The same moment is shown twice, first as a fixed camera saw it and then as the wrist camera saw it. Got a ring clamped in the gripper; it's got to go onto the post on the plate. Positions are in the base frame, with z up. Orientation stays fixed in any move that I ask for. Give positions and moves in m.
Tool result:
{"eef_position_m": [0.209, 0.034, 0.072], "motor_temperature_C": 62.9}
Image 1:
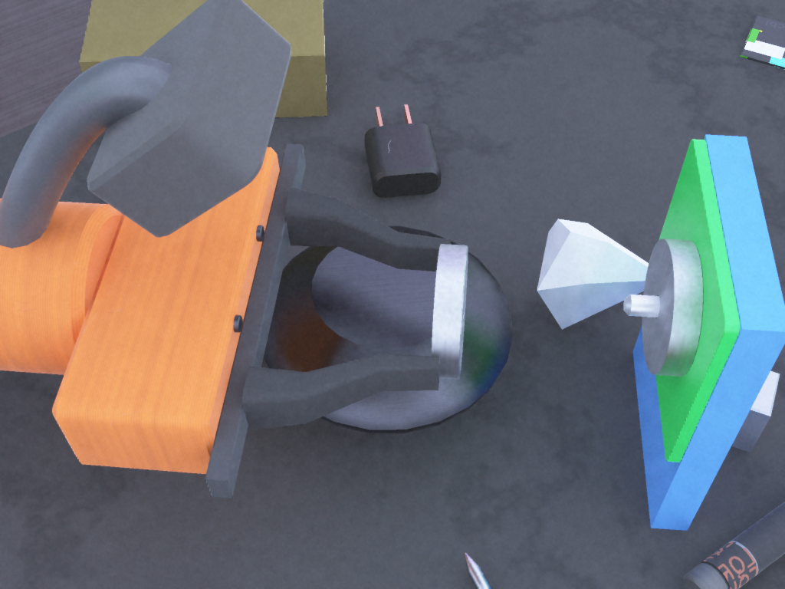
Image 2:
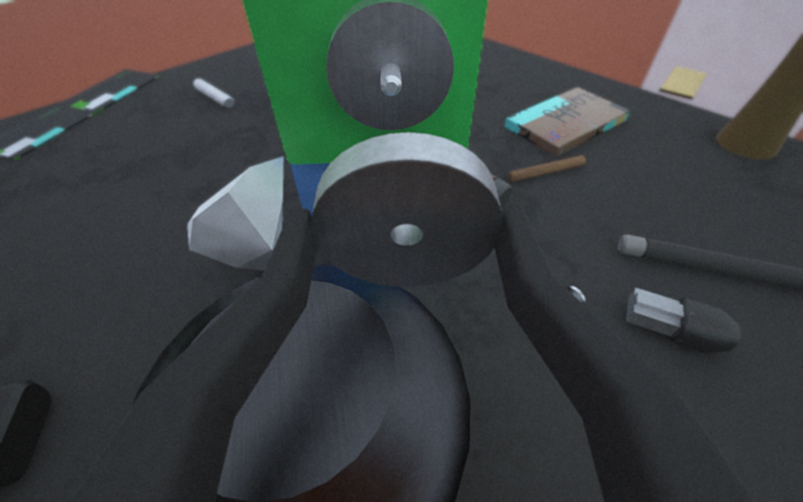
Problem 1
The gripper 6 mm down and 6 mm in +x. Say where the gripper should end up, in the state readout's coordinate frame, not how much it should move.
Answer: [0.215, 0.034, 0.066]
